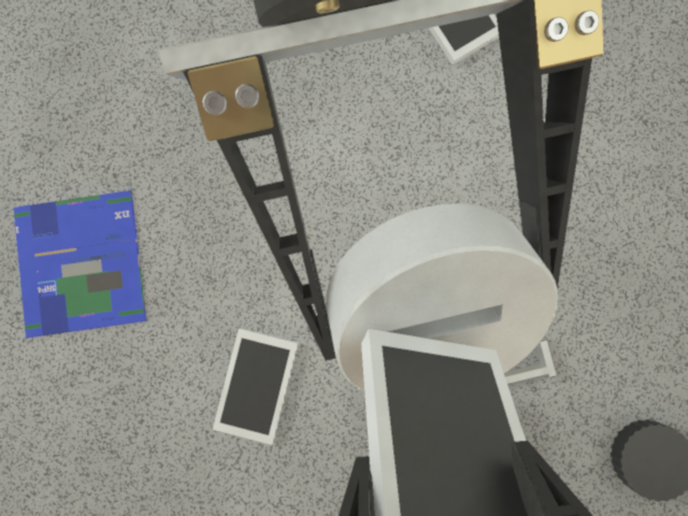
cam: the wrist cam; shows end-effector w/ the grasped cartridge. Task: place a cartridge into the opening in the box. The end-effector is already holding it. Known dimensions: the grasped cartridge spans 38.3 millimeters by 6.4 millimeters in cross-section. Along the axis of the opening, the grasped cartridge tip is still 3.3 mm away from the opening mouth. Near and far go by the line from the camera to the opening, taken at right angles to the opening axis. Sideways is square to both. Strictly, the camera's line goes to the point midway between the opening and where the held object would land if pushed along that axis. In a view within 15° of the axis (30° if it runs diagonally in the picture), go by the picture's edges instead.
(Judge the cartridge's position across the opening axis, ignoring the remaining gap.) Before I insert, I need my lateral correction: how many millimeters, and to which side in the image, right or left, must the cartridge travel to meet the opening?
3 mm, right
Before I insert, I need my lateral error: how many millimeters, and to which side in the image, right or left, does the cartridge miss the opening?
3 mm, left
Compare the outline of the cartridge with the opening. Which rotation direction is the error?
Clockwise
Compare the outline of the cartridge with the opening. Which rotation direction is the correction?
Counterclockwise
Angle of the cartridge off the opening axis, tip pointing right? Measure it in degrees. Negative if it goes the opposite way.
8.2
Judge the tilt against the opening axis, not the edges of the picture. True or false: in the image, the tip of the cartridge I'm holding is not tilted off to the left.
True
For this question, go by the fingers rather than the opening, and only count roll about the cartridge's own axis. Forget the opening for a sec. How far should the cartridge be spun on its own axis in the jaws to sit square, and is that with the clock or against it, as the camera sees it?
24.6 degrees against the clock
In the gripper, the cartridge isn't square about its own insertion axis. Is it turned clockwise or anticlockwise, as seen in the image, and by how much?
clockwise, 24.6°
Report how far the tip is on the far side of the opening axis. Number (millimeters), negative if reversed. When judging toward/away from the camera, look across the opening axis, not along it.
2
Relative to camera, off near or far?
Far
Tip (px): (429, 346)
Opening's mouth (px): (435, 328)
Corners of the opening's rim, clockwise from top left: (366, 336), (502, 304), (501, 321), (369, 352)
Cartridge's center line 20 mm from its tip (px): (442, 410)
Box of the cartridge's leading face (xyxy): [361, 328, 496, 363]
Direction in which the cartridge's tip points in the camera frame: [-0.03, -0.66, 0.75]
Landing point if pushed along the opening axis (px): (426, 337)
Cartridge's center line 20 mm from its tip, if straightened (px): (454, 409)
